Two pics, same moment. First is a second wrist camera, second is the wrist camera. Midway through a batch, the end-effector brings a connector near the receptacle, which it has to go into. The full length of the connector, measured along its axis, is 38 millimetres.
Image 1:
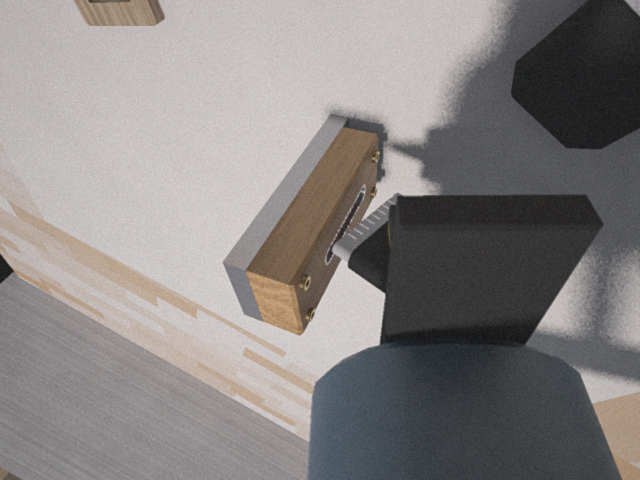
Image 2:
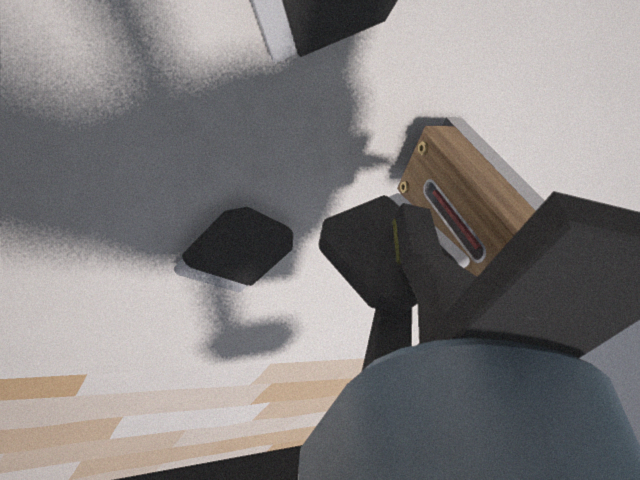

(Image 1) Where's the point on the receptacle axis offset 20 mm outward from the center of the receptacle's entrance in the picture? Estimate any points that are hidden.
(404, 238)
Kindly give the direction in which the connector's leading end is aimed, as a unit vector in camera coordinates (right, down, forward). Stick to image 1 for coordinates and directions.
[-0.72, -0.50, 0.48]
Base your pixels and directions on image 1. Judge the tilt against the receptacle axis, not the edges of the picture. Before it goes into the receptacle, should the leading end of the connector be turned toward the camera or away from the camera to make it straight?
toward
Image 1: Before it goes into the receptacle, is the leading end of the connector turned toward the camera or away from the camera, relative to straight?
away
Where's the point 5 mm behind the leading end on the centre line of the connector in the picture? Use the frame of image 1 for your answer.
(379, 228)
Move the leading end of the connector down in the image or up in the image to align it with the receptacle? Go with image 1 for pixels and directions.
down
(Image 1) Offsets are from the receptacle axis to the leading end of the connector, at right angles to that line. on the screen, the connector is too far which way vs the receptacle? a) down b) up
b
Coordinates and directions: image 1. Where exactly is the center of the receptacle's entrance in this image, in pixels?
(346, 222)
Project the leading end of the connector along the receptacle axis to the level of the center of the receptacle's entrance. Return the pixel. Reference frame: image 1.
(346, 215)
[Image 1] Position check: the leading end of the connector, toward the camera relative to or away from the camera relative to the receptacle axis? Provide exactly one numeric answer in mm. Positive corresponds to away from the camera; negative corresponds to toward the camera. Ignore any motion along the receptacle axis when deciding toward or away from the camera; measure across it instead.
-2.8
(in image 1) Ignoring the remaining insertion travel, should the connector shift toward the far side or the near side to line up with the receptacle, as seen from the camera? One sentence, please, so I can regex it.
It should shift toward the far side.
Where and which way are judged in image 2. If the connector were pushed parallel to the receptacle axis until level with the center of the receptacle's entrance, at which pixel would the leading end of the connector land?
(447, 226)
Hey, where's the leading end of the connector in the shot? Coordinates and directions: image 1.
(367, 221)
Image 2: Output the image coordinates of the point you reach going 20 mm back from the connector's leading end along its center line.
(389, 249)
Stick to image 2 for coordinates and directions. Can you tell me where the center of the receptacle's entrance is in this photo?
(451, 218)
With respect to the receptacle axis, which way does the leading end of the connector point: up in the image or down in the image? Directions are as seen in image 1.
up
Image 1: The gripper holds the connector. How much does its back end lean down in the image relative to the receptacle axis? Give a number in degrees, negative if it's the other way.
14.4
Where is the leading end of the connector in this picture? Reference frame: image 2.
(429, 228)
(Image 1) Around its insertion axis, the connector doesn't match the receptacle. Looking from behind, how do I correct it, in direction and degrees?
Counter-clockwise by 3.0°
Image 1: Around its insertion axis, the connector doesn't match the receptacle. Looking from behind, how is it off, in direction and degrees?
Clockwise by 3.0°
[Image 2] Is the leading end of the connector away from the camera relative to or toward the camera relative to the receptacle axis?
away
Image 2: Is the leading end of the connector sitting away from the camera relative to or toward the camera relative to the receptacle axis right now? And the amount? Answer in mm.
2.7 mm away
